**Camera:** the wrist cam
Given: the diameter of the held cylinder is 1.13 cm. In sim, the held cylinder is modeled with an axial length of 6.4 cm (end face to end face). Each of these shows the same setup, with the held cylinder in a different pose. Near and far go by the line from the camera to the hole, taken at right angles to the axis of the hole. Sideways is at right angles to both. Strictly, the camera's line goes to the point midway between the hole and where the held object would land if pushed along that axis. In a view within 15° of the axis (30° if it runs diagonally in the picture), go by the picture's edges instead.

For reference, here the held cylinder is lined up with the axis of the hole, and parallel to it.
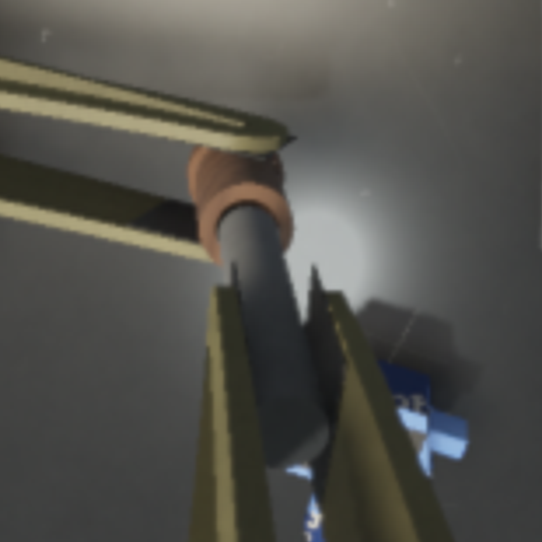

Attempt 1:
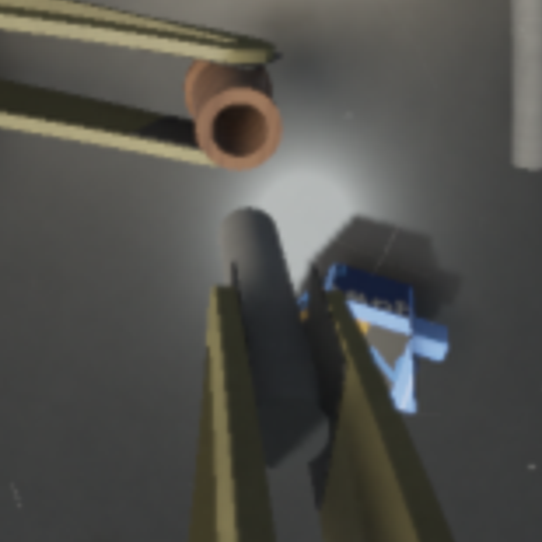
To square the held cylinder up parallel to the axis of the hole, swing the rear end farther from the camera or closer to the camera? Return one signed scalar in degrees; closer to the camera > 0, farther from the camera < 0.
-2

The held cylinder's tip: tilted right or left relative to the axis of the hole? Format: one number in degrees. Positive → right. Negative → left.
0

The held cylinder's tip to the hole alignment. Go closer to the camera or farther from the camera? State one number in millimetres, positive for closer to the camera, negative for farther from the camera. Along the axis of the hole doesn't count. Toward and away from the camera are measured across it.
10.5
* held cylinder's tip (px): [248, 235]

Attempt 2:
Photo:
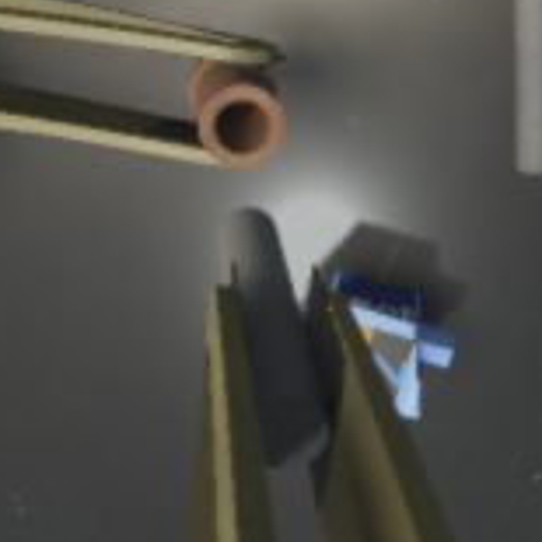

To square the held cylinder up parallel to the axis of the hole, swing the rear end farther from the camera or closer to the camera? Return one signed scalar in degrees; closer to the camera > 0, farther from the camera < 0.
0

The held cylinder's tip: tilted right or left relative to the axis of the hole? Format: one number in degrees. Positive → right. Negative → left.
0

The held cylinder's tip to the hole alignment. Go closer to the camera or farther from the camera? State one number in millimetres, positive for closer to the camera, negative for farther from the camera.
11.7
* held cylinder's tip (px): [248, 235]

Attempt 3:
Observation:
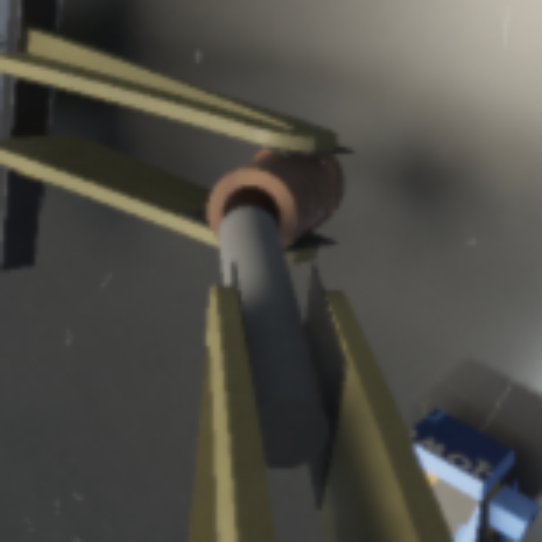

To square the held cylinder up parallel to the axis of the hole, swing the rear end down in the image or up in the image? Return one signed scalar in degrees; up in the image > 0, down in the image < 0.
6

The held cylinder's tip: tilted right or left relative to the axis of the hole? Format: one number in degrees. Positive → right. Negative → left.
-24

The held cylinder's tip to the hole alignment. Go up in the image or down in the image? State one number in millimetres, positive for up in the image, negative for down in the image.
1.9
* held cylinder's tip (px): [248, 235]

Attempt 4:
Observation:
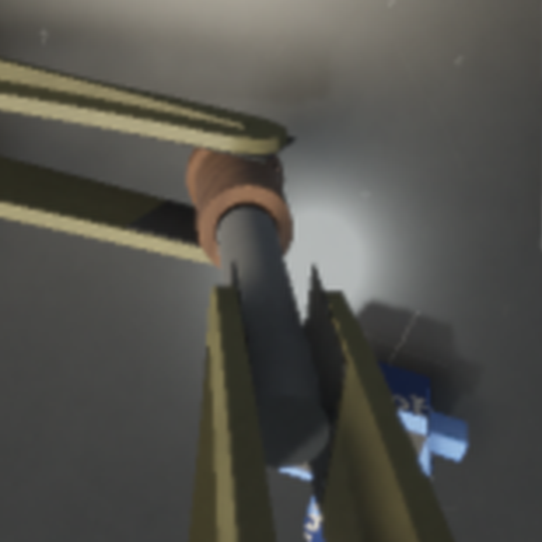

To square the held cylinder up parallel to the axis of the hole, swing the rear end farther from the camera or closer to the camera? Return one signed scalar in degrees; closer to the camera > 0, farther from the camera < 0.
0

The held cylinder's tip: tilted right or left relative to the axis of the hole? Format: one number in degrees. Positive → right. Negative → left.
0

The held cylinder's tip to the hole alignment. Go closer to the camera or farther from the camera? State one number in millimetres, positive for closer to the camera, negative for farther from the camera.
0.0
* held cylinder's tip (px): [246, 235]

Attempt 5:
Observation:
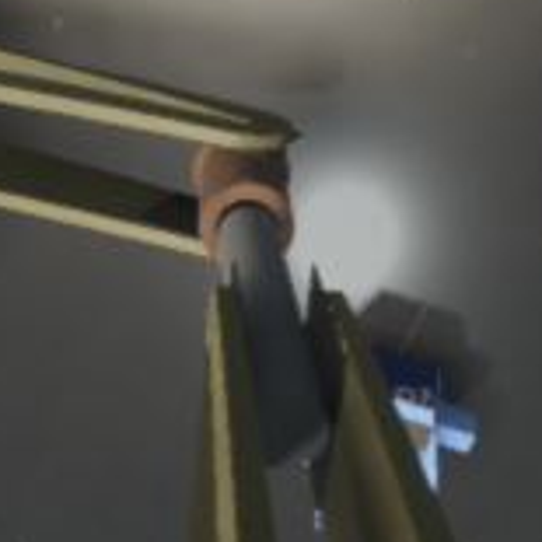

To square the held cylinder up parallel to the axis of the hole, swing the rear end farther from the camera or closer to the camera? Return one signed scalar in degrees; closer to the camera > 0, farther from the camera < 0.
-2

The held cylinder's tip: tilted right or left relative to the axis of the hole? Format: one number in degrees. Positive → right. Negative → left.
-2

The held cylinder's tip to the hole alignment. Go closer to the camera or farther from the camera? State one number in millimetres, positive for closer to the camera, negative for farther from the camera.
-0.1
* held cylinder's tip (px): [248, 235]

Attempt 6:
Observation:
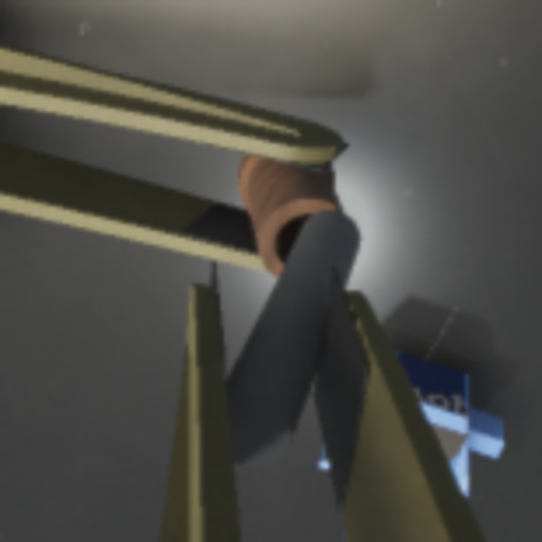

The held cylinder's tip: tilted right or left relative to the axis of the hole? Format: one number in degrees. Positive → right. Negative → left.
16

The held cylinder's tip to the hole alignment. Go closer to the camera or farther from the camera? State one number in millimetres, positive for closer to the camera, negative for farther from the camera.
-0.5
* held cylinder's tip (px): [331, 237]

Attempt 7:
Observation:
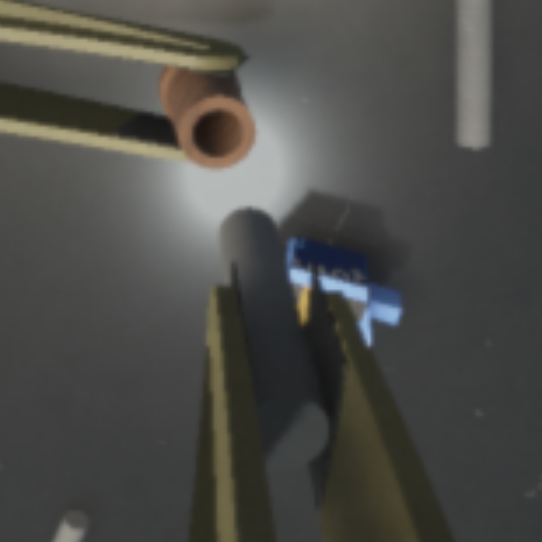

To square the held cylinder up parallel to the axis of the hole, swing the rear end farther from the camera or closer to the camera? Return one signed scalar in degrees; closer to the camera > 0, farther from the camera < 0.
-7

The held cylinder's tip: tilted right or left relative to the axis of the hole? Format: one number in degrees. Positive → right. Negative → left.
3

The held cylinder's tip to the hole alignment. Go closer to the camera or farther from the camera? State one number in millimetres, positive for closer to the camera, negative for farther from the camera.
0.4
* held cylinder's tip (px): [248, 235]
